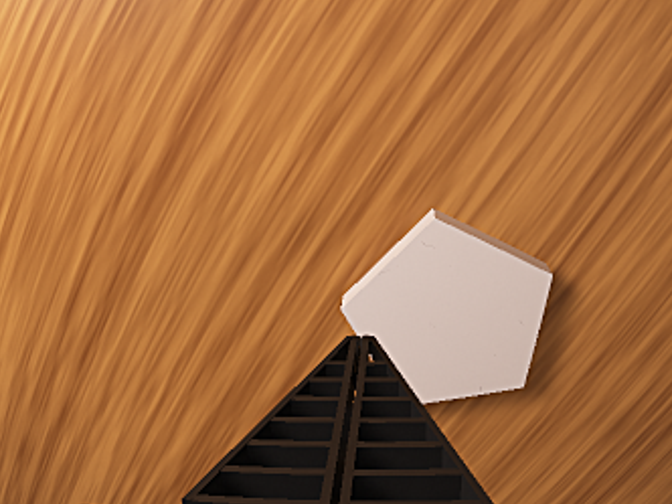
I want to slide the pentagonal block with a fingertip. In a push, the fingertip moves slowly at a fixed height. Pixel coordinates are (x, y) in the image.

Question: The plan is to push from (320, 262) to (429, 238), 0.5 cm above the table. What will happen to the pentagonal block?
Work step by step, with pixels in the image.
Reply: In the image, it goes mostly right.
The center of mass is at (450, 316).
The push's line passes above the center of mass.
Pushing right, above the center of mass, turns it clockwise.
Answer: It slides, and turns clockwise by about 20° (seen from above).
